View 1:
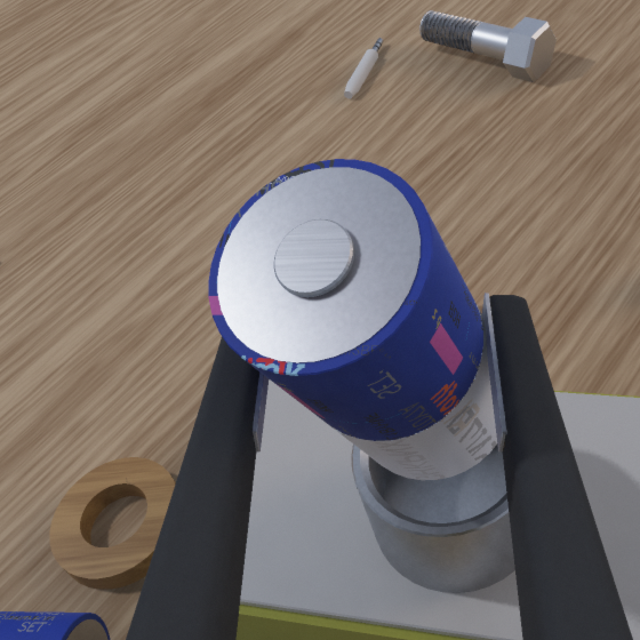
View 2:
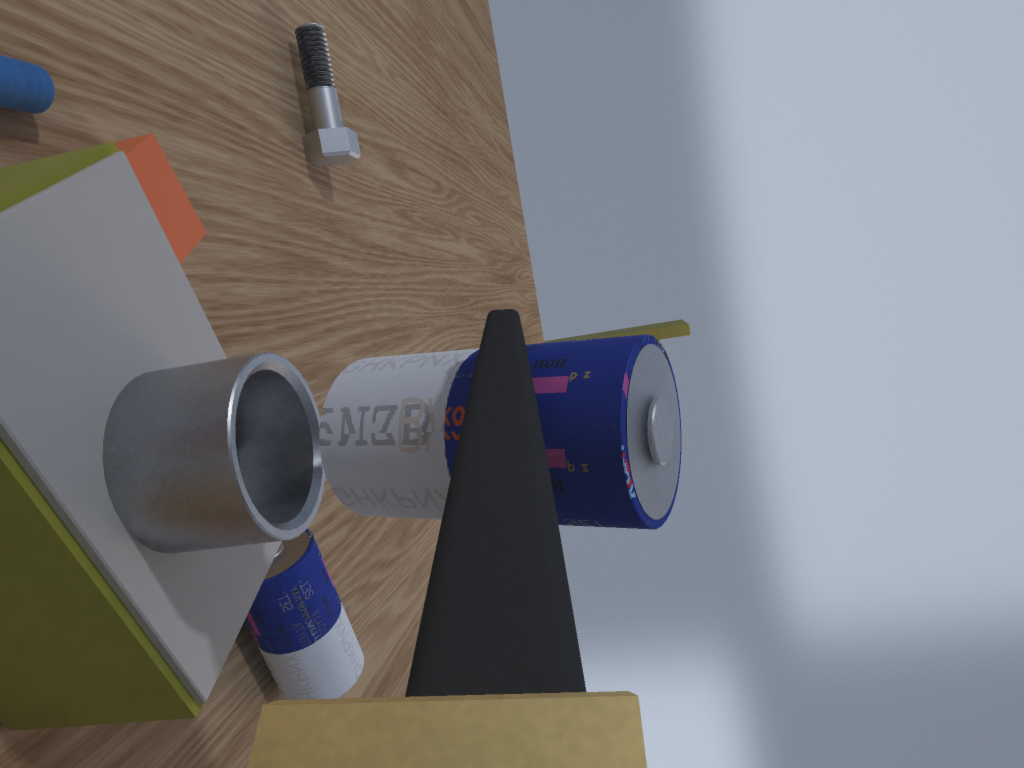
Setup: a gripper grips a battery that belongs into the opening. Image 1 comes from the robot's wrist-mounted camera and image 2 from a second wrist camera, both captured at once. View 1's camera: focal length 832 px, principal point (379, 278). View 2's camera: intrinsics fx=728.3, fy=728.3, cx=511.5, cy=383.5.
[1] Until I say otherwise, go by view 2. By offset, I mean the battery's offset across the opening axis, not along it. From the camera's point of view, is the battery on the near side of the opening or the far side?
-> The near side.

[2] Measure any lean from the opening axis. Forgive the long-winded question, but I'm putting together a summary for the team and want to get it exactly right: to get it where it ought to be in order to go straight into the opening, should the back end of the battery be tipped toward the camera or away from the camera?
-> Away

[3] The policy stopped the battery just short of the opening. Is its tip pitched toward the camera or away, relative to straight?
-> Its tip is pitched away from the camera.

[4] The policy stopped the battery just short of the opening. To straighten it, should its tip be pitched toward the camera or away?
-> Its tip should be pitched toward the camera.

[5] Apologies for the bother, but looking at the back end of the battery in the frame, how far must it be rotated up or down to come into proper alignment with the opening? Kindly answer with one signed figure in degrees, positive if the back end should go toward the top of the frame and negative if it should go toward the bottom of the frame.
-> +5°

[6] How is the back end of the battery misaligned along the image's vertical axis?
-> Tilted down

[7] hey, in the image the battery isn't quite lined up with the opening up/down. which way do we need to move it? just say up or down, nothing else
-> up
